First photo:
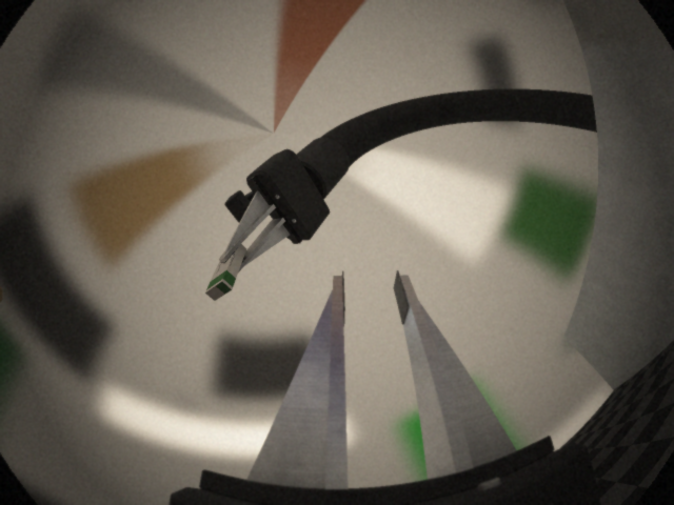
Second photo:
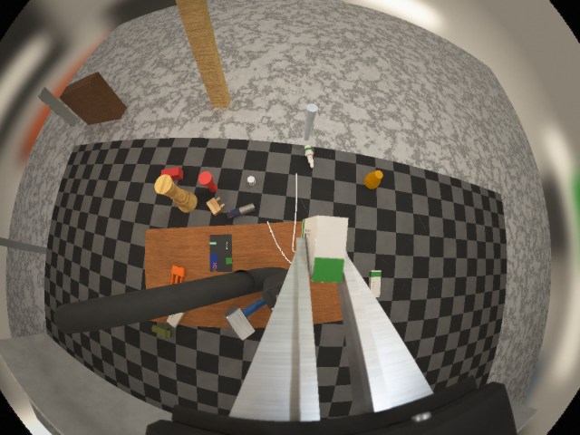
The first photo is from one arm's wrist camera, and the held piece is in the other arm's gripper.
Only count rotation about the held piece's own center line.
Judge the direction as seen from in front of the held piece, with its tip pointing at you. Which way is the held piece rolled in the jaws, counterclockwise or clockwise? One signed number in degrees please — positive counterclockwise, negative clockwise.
5
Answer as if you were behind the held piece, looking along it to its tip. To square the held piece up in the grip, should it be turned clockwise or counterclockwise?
Counterclockwise
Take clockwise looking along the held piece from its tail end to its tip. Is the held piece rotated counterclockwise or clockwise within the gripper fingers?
Clockwise
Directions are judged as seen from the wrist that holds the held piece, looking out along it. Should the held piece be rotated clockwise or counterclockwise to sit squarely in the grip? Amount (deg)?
Counterclockwise, 5 degrees
